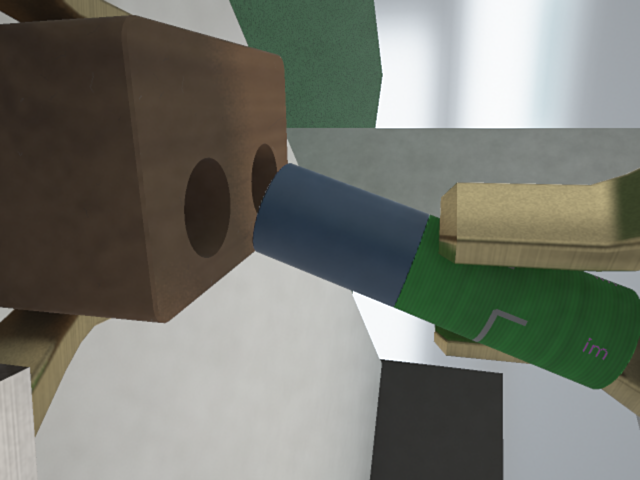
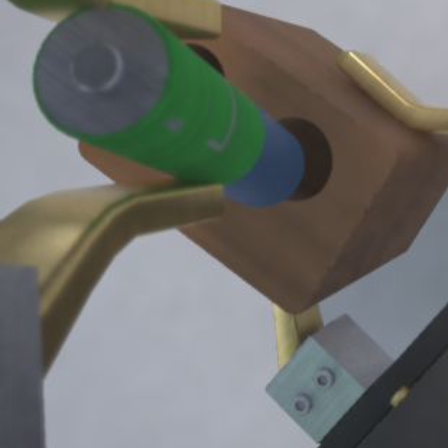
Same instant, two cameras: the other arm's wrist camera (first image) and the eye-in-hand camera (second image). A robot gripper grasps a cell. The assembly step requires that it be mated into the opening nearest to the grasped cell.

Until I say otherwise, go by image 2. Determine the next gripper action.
Tilt the cell's tail end 12.9 deg toward the bottom of the picture and 13.8 deg further from the camera, pivoting on its tip. Then guide it straight in.
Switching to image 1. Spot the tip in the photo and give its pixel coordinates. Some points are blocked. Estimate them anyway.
[273, 207]
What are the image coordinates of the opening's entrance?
[209, 208]
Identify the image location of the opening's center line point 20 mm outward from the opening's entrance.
[335, 212]
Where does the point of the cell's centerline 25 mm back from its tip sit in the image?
[432, 269]
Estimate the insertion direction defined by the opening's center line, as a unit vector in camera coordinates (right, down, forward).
[-0.97, -0.04, 0.23]
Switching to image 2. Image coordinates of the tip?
[263, 165]
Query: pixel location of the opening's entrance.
[293, 159]
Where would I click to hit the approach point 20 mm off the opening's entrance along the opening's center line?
[232, 166]
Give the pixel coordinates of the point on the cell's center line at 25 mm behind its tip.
[204, 130]
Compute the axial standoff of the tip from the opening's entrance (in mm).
10 mm
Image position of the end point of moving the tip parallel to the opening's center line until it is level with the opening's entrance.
[292, 161]
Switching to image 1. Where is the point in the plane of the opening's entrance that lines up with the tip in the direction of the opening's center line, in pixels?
[209, 205]
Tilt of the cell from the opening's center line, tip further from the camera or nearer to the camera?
Nearer
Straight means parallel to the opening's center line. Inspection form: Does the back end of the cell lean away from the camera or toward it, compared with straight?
The back end leans 2.5° away from the camera.
